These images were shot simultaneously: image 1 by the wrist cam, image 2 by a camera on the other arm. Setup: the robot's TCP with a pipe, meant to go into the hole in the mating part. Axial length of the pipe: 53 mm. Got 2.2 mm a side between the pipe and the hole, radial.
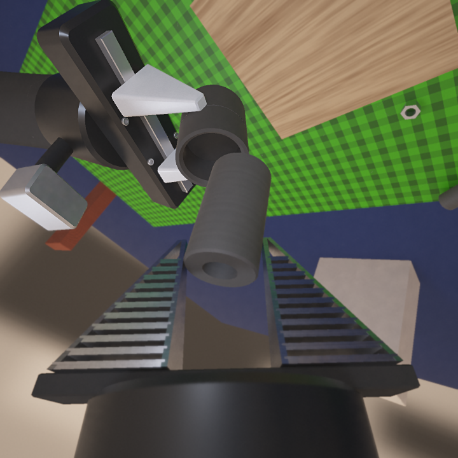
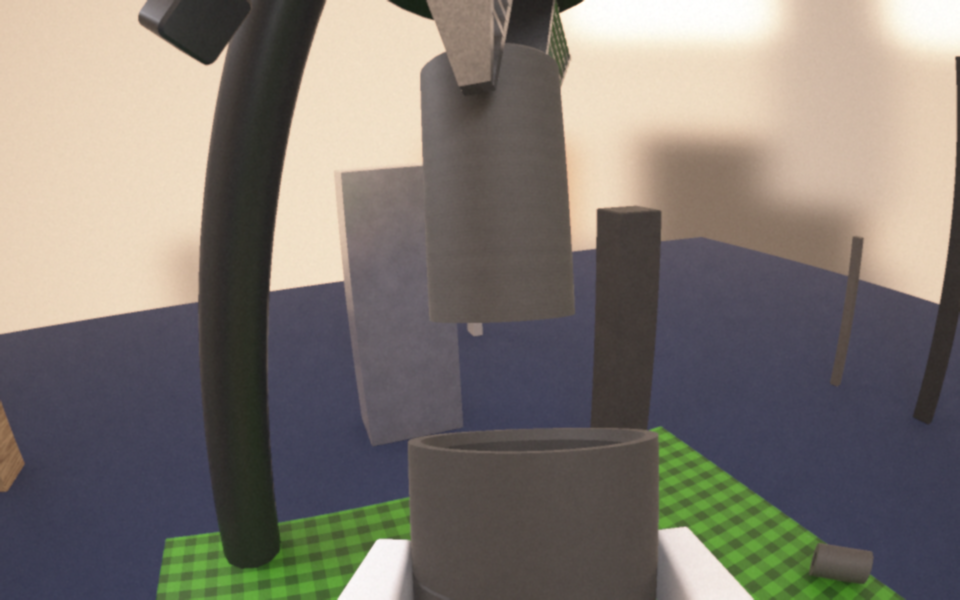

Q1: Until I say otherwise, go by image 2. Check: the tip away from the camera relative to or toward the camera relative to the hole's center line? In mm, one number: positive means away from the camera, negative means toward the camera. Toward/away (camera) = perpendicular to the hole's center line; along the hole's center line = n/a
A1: 17
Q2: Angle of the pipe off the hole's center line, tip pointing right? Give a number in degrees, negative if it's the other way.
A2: 1
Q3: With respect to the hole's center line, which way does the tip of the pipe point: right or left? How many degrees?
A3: right, 1°
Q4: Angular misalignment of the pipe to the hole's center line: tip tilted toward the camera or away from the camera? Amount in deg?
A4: away, 12°
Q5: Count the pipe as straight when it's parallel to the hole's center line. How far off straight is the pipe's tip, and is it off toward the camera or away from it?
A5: 12°, away from the camera
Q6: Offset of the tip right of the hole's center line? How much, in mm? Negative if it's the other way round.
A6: -5
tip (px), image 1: (241, 176)
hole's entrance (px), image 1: (212, 161)
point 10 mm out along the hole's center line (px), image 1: (212, 173)
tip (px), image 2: (502, 316)
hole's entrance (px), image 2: (533, 438)
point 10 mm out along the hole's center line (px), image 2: (531, 379)
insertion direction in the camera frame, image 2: [0.02, 0.99, -0.17]
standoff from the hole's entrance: 23 mm
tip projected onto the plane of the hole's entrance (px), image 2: (505, 431)
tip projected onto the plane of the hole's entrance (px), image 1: (239, 147)
